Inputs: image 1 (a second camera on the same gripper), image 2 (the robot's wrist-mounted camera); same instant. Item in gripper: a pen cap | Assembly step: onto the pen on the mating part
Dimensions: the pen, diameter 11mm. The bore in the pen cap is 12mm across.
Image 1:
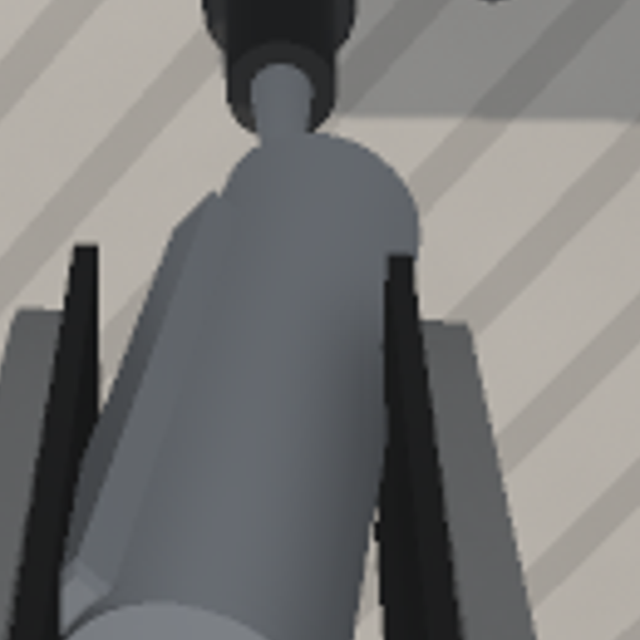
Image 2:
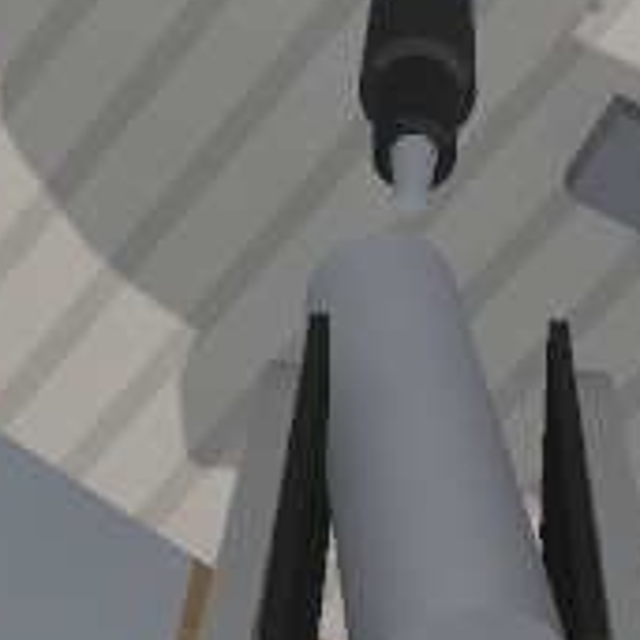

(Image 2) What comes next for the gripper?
Swing the pen cap's back end 10.4° left, pivoting on its leading end. Move the pen cap 2.5 mm right and 2.9 mm towards the camera. Then guide it straight on.
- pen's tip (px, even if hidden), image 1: (282, 156)
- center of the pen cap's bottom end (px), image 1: (319, 220)
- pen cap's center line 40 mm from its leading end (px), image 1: (210, 638)
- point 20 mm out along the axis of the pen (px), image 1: (285, 309)
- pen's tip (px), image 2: (411, 203)
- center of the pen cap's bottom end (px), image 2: (380, 297)
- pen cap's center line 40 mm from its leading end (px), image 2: (452, 627)
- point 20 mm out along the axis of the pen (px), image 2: (404, 317)
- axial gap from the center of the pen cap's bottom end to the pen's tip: 13.0 mm
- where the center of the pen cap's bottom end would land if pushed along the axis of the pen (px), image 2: (386, 225)
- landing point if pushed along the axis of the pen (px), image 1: (315, 127)
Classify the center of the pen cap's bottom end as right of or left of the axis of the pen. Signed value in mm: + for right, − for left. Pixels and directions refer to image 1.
2.8
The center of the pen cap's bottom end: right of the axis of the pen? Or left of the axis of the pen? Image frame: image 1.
right
